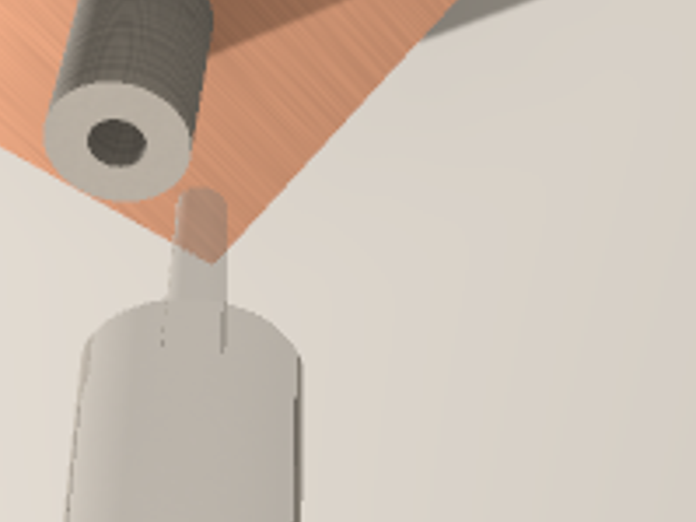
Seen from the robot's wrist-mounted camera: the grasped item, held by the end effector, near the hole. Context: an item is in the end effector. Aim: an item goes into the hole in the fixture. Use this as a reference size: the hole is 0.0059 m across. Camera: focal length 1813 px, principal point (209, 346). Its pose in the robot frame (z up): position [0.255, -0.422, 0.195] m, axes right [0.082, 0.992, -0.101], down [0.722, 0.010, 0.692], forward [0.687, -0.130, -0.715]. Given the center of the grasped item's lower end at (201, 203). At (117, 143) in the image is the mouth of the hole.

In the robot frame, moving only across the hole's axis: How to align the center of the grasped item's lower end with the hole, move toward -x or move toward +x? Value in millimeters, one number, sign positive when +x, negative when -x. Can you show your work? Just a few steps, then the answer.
Move to the right ≈ -9.0 mm, along [0.25, 0.97, 0.00]
Move away from the viewer ≈ 3.8 mm, along [0.97, -0.25, 0.00]
x: -9.0 × 0.25 + 3.8 × 0.97 = 1.4 mm
Answer: 1.4
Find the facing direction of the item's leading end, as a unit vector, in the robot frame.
[-0.11, -0.05, -0.99]
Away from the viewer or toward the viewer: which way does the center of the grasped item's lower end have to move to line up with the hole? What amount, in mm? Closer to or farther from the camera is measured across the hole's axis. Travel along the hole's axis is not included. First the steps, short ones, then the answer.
Leading end at (201, 203), hole at (117, 143)
Gap along the axis ≈ 11.1 mm
Pushed straight in, it lands at (213, 131)
Its miss has a component of 30.4 px toward the viewer
Scale that way ≈ 8.05 px/mm
Offset = 30.4 / 8.05 = 3.8 mm
Answer: Away, 3.8 mm
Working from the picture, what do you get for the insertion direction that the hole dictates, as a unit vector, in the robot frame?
[0.00, 0.00, -1.00]
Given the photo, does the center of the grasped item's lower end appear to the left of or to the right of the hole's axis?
Right
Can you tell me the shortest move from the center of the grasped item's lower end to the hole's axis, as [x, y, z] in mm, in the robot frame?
[1.4, -9.7, 0.0]
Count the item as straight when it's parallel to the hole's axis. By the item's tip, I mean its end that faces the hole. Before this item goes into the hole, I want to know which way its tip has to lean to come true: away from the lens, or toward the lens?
Away from the lens
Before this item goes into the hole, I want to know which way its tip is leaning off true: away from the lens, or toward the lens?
Toward the lens
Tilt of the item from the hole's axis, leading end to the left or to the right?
Left
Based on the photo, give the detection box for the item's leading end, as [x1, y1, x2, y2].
[177, 187, 224, 220]
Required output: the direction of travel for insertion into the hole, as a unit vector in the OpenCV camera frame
[0.10, -0.69, 0.72]
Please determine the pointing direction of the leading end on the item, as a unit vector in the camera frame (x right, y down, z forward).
[0.04, -0.77, 0.64]
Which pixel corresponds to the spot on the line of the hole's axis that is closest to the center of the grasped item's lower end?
(101, 215)
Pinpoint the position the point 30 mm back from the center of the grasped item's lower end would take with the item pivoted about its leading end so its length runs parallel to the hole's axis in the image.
(163, 437)
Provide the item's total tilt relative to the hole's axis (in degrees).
7°
